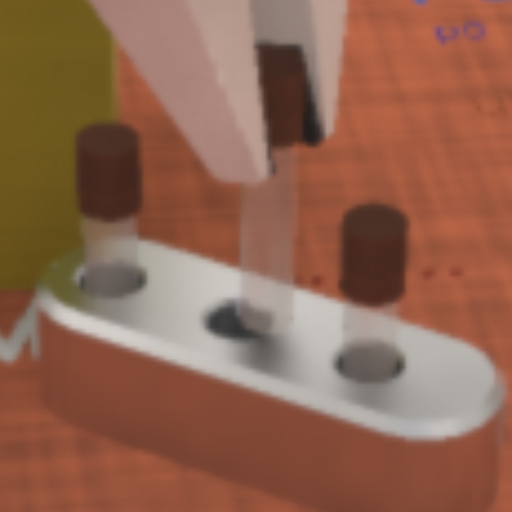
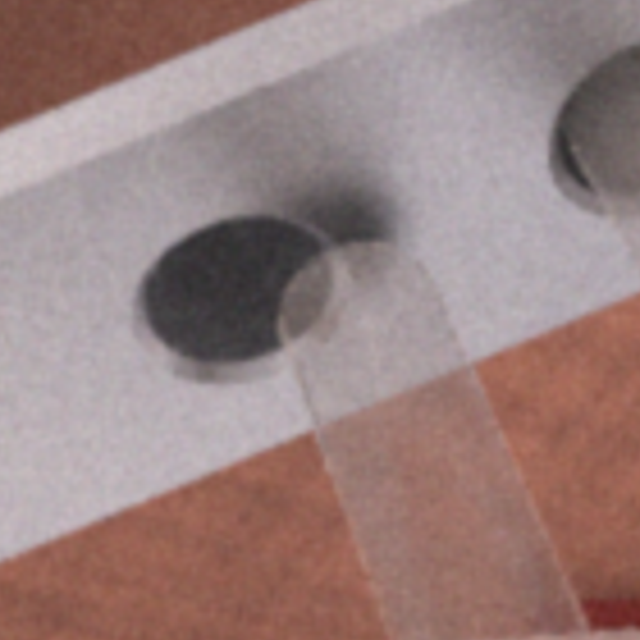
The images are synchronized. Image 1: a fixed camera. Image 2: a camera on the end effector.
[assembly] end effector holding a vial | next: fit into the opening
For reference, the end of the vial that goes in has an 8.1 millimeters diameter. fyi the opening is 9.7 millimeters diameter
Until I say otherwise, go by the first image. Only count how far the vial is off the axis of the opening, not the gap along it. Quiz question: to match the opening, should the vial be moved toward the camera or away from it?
Away from it
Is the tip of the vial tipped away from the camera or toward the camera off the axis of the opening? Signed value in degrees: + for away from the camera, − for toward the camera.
0
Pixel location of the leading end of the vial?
[265, 319]
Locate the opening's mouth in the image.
[237, 318]
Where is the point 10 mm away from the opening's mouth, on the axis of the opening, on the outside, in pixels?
[238, 264]
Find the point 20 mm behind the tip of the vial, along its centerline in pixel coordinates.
[268, 208]
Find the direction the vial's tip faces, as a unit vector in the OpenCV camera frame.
[-0.07, 0.80, 0.60]
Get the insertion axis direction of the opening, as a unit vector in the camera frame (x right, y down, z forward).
[-0.07, 0.80, 0.60]
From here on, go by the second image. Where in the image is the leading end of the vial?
[353, 299]
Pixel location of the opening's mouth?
[243, 302]
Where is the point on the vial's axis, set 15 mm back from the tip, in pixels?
[441, 517]
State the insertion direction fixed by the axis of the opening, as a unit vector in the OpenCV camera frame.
[-0.29, -0.72, 0.63]
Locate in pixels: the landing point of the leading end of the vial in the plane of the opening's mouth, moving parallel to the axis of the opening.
[342, 272]
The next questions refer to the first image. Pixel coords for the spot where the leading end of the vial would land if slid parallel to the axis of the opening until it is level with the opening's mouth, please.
[265, 331]
